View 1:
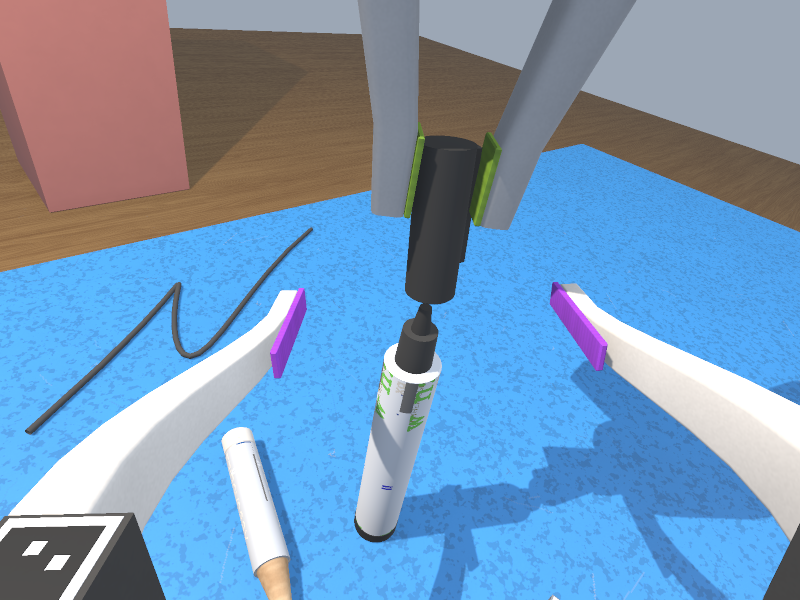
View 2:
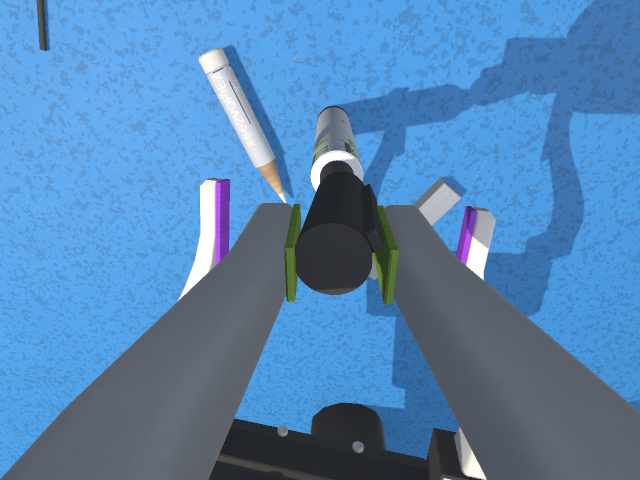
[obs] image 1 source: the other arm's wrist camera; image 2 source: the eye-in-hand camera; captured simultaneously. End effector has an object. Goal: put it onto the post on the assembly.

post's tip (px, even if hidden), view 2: [338, 200]
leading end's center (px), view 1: [429, 291]
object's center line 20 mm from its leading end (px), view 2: [338, 217]
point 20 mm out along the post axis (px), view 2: [340, 228]
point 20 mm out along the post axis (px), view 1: [438, 252]
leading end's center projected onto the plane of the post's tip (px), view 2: [341, 191]
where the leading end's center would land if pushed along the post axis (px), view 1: [427, 301]

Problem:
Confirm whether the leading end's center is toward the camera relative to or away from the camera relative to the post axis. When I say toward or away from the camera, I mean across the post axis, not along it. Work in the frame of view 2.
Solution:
toward

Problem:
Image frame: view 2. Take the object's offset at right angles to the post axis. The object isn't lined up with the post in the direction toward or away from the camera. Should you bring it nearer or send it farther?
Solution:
Farther
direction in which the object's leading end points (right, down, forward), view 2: [0.10, -0.39, 0.92]
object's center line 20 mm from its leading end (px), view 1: [436, 231]

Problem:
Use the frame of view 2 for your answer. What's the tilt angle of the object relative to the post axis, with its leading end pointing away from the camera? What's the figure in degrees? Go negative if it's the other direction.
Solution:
6

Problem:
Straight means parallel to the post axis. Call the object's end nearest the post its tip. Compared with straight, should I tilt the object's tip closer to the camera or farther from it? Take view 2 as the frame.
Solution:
Closer to the camera.

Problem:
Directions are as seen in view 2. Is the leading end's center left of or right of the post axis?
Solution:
right

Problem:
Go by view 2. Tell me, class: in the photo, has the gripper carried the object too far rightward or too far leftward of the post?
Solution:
It has carried it too far rightward.
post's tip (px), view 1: [426, 306]
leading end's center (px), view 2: [341, 196]

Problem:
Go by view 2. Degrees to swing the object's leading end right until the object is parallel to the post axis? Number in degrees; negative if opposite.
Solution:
-4
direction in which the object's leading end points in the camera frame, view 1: [-0.07, 0.84, 0.53]

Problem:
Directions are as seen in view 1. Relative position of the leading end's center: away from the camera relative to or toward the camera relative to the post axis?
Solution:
away

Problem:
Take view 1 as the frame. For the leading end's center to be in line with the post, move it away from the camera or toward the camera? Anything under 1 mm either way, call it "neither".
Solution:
toward
